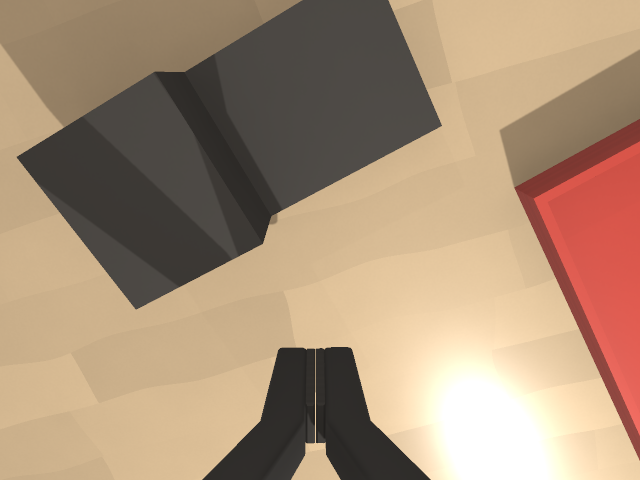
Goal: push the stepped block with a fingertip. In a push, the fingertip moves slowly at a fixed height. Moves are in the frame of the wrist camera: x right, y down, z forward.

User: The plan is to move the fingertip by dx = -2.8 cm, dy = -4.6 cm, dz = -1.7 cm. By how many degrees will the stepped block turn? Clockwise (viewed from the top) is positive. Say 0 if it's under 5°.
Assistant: 21

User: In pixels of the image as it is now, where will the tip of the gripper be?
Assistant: (202, 200)

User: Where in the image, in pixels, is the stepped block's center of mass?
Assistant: (218, 155)

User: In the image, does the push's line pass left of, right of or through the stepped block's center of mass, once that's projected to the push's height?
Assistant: Left of it
